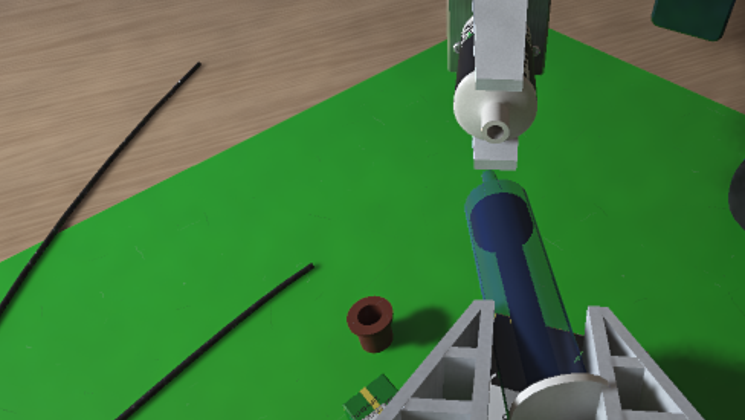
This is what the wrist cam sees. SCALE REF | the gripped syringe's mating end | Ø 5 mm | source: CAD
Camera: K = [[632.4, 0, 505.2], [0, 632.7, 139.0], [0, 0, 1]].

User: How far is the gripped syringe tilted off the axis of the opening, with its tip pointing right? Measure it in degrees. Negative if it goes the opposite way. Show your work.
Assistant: Tip at (488, 175)
50 mm back along its center line: (526, 314)
If it were straight, that would be at (485, 317)
The difference has a component of 40.7 px right
At about 4.55 px/mm, that's 40.7 / 4.55 = 8.9 mm
Its rear end leans asin(8.9 / 50) = 10° that way, so its tip points left
Answer: -10

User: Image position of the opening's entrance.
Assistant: (495, 132)

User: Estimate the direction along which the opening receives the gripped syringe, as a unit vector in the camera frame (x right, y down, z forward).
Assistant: [-0.01, -0.58, 0.82]

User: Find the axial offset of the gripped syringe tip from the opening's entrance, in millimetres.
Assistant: 21.1 mm

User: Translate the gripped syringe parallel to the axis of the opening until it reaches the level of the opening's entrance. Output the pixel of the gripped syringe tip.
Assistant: (489, 132)
